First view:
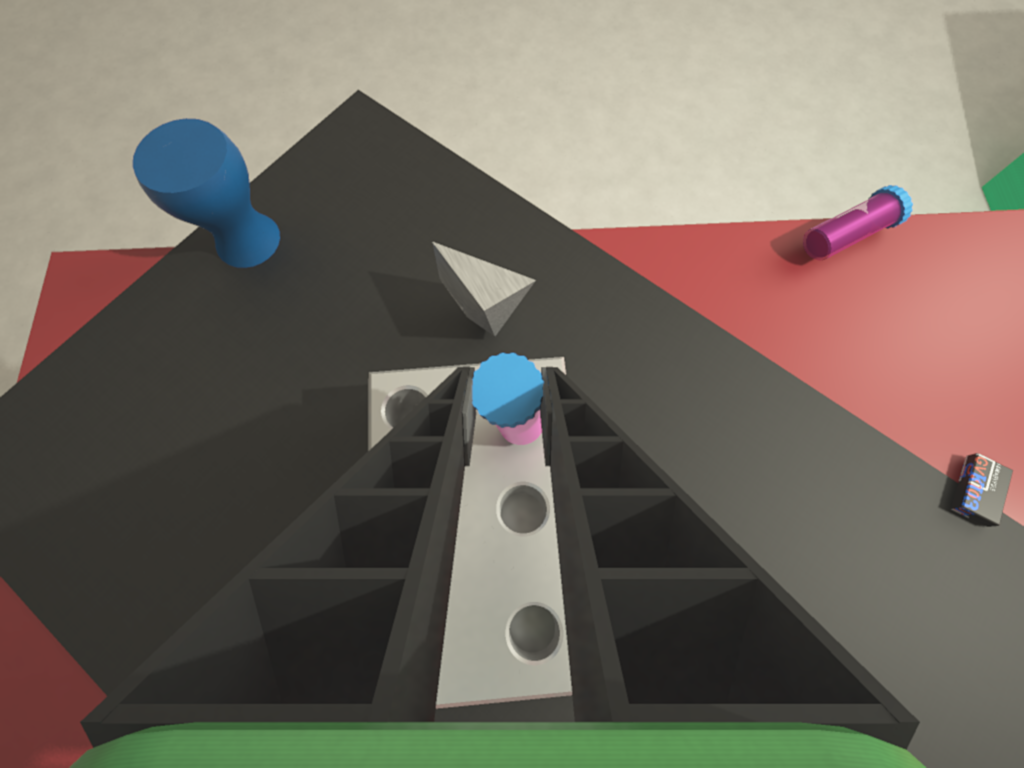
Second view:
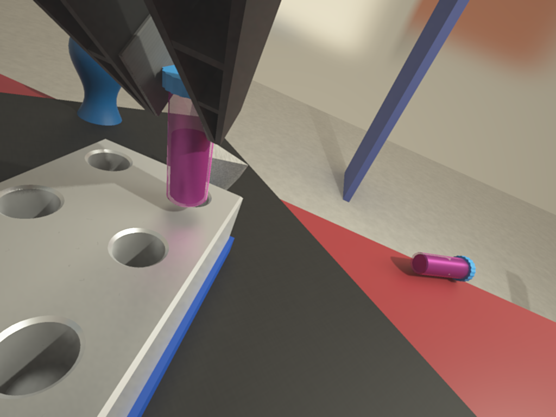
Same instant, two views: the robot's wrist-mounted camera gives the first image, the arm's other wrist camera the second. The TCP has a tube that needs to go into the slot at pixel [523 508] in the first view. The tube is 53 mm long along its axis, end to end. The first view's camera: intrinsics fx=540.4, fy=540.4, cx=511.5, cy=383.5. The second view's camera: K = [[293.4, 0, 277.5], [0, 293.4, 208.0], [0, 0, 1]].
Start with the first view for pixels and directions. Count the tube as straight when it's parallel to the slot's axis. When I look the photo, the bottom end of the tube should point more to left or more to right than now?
left
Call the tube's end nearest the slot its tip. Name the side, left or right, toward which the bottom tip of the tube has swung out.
right
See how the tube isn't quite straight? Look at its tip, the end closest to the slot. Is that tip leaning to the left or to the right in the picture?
Right
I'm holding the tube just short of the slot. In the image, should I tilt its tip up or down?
Down
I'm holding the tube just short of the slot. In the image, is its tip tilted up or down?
Up
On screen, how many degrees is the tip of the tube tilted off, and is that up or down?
4°, up
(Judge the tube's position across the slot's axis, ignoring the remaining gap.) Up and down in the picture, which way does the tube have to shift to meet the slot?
Down
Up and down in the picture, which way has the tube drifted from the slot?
Up
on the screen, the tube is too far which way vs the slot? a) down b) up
b
